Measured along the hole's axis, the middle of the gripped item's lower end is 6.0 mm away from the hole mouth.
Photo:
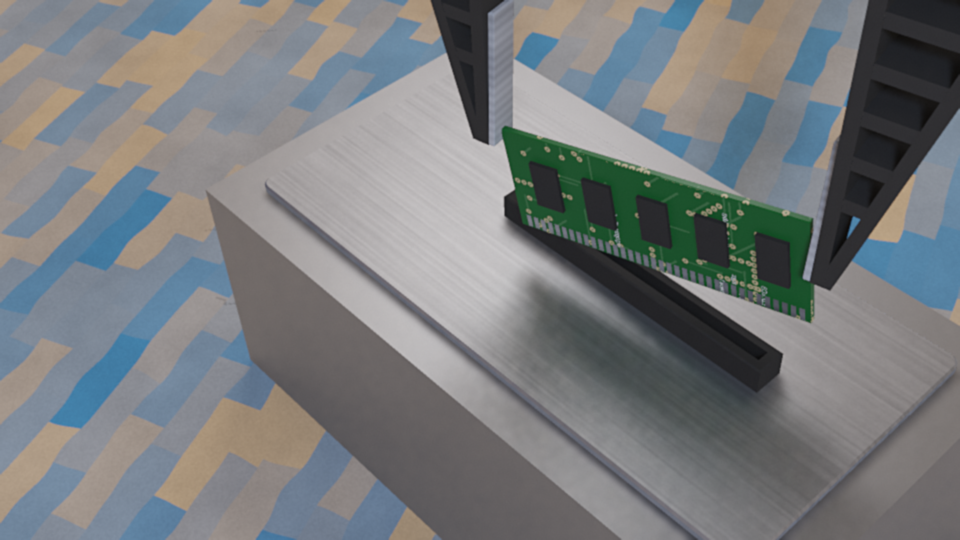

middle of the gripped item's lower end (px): (659, 268)
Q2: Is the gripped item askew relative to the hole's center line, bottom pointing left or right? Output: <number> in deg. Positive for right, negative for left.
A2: +9
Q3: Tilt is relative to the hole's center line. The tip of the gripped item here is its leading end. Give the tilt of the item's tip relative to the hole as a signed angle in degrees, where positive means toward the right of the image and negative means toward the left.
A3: +9°
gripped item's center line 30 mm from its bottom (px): (645, 171)
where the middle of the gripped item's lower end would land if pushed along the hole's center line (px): (657, 286)
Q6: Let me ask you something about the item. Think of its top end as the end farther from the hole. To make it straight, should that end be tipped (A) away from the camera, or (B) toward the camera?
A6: A
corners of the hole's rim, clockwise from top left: (517, 195), (526, 189), (767, 352), (758, 359)
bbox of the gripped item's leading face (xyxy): [528, 221, 807, 321]
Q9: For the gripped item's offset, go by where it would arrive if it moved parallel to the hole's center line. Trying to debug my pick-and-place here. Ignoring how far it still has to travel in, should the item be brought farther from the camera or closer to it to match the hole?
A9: Farther
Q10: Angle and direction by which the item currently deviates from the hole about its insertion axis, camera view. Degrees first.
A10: 12° counterclockwise
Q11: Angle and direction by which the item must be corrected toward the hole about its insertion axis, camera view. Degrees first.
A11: 12° clockwise
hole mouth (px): (633, 268)
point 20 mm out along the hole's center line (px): (637, 205)
